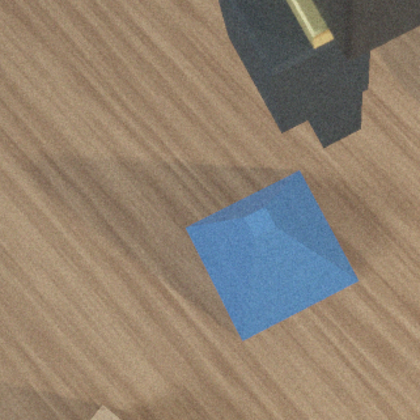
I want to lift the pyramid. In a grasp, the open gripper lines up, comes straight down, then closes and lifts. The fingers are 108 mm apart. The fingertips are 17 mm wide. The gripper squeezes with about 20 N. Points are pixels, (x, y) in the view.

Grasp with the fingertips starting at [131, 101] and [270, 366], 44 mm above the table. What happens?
The fingers miss it, and close on air.
